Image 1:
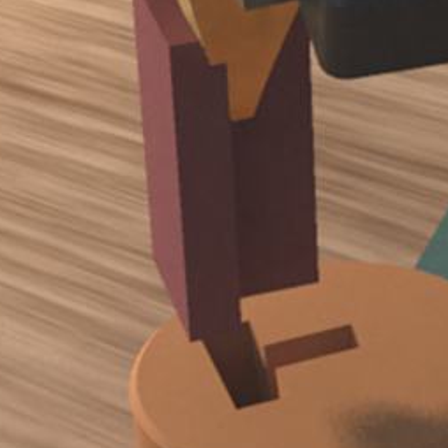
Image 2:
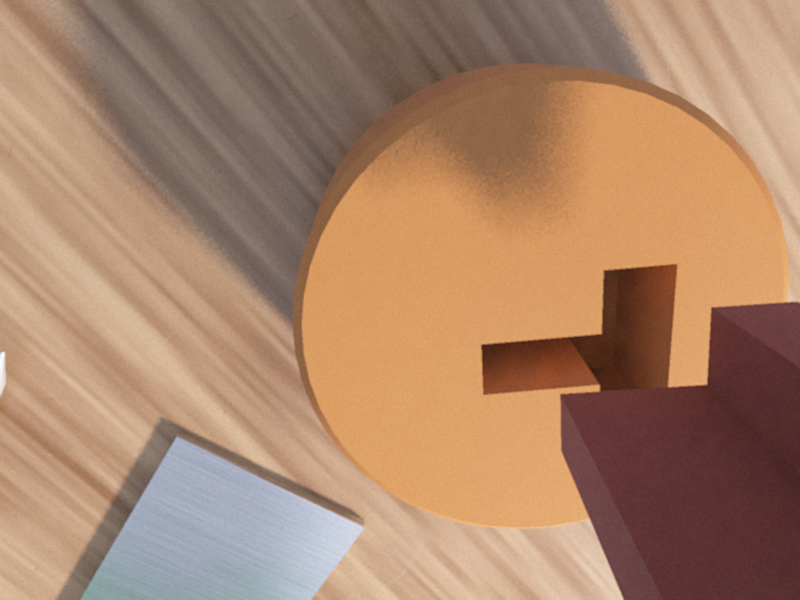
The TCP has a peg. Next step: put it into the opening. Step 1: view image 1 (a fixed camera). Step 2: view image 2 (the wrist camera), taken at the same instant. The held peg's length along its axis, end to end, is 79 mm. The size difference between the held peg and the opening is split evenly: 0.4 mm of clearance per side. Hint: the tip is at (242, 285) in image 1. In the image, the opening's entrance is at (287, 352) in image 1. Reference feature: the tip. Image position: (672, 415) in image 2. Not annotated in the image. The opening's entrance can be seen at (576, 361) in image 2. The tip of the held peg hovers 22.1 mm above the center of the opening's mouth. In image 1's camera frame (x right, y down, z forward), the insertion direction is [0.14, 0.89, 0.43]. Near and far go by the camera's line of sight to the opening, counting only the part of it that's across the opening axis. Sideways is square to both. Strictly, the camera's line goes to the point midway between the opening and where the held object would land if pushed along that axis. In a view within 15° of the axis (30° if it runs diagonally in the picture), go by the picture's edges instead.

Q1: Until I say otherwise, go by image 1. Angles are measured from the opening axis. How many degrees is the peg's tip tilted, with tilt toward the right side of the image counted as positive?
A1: -4°
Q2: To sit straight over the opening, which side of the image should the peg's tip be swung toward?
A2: Right
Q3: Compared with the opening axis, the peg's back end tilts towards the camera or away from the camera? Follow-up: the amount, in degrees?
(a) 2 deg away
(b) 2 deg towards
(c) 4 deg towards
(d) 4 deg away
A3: c
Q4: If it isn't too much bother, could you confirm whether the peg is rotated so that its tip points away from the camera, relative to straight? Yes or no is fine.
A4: Yes
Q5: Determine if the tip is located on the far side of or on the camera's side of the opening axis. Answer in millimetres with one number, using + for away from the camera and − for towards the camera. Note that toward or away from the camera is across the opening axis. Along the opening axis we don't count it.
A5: -3
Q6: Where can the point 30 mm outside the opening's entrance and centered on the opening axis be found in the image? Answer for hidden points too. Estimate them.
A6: (273, 246)
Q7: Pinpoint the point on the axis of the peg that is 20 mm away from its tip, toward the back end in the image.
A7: (238, 215)
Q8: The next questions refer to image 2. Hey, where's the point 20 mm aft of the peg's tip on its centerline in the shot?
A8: (731, 486)
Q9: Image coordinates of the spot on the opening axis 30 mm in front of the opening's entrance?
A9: (635, 454)
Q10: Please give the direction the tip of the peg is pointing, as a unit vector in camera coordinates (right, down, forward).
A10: [0.02, -0.28, 0.96]
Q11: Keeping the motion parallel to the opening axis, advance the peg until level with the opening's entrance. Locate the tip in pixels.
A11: (623, 354)
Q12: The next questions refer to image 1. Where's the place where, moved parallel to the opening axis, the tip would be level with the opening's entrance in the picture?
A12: (253, 363)
